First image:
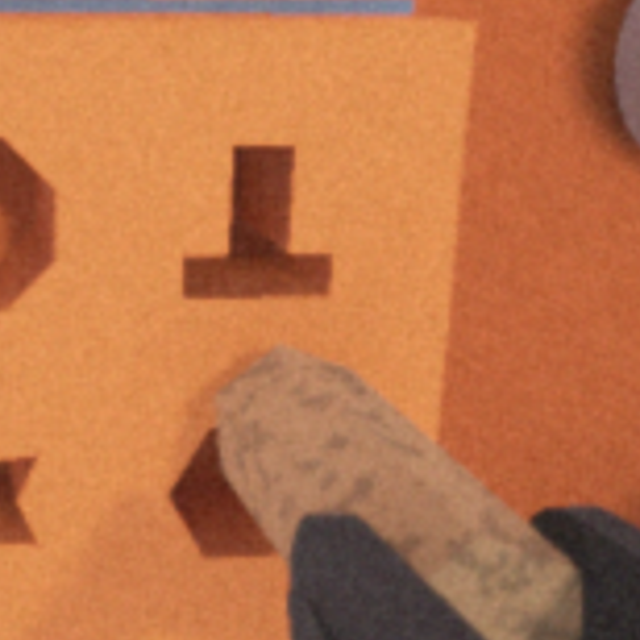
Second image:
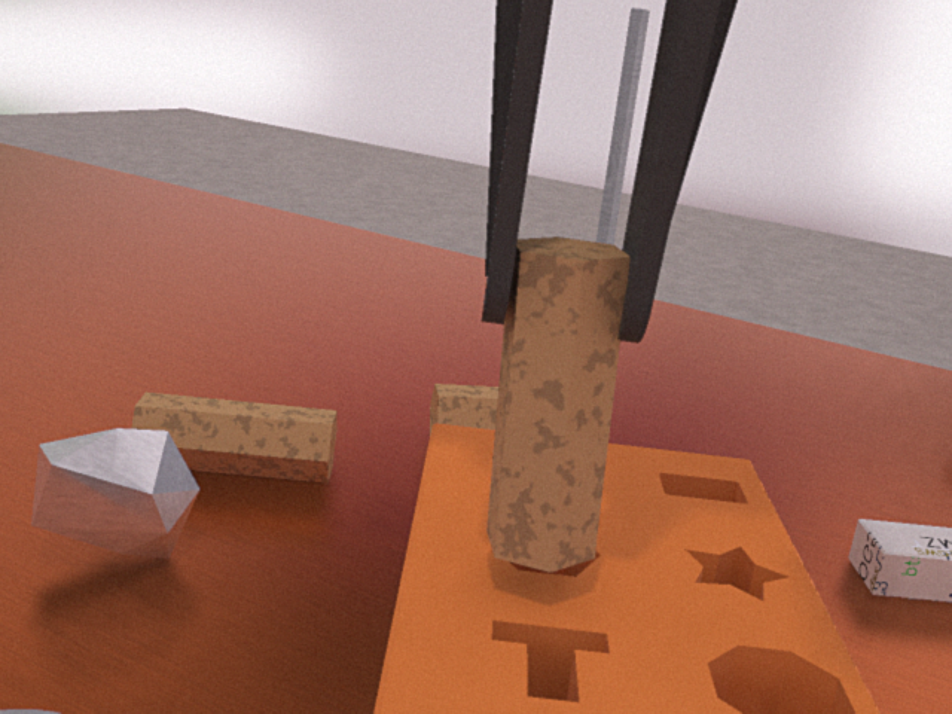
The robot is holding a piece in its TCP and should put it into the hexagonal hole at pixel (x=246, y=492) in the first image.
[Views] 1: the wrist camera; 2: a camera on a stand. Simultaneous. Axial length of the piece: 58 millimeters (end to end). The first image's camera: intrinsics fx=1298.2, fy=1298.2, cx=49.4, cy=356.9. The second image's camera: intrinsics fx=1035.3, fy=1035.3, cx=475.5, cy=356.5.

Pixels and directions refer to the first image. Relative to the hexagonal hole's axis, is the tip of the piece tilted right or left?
left
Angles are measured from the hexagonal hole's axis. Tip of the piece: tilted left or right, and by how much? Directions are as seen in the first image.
Left by 2°
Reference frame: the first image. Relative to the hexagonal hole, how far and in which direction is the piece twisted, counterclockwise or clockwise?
It's twisted 21° clockwise.
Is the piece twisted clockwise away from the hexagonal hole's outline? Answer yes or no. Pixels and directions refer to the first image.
Yes
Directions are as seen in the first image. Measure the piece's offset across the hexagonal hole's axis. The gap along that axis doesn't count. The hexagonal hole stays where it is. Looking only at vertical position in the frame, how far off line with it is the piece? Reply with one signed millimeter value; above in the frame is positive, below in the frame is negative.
+13.9 mm
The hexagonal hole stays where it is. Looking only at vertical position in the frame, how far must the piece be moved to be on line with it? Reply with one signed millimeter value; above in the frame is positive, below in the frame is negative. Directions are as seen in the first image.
-13.9 mm
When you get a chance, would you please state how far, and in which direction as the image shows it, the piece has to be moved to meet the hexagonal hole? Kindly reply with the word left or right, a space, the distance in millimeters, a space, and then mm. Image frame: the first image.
left 2.7 mm
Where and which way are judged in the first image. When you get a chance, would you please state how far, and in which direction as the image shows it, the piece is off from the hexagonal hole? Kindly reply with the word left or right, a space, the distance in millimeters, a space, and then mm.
right 2.7 mm
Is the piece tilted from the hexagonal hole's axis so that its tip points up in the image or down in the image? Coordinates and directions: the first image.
up
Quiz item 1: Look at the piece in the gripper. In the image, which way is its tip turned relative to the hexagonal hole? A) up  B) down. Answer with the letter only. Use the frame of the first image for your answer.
A
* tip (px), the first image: (286,419)
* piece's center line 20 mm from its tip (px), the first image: (339,479)
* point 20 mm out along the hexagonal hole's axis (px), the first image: (285,551)
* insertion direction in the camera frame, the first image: [-0.11, -0.28, 0.95]
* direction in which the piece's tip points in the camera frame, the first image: [-0.15, -0.31, 0.94]
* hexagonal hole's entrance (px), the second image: (545,548)
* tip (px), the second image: (539,544)
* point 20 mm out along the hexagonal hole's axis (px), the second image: (558,461)
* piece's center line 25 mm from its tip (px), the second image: (551,422)
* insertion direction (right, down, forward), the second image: [-0.11, 0.94, 0.32]
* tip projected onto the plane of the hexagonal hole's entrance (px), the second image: (534,582)
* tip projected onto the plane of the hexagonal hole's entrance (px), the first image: (269,400)
